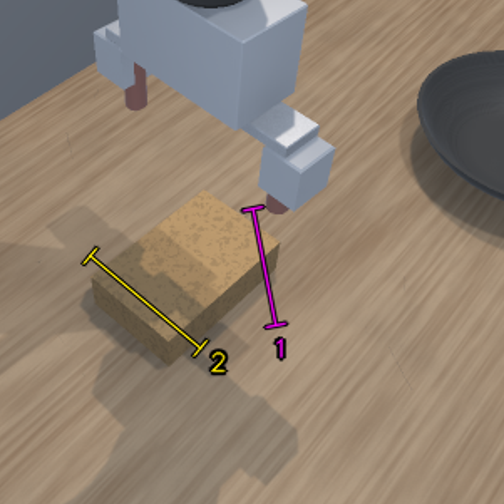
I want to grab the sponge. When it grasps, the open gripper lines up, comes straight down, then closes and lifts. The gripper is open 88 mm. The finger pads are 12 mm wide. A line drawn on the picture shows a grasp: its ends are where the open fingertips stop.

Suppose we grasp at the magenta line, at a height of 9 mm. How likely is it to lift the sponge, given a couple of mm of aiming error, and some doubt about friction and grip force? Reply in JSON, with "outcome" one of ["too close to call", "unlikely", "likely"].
{"outcome": "unlikely"}
